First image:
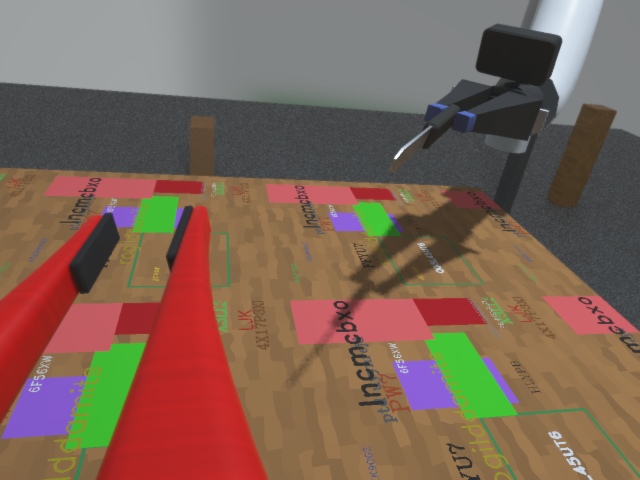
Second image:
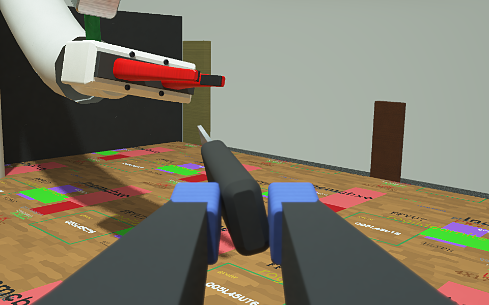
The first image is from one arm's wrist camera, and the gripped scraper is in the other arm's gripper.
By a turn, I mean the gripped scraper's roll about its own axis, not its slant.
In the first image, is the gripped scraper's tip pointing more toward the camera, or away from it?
Toward
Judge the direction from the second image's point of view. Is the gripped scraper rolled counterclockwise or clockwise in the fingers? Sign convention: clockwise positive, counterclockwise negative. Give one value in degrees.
-13
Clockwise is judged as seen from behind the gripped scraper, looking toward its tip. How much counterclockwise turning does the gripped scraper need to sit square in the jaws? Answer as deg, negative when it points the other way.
-13
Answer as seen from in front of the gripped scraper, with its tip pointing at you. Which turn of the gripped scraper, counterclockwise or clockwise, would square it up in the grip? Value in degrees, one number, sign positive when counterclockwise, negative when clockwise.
13
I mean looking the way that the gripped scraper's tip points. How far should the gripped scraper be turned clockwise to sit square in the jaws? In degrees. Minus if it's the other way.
13
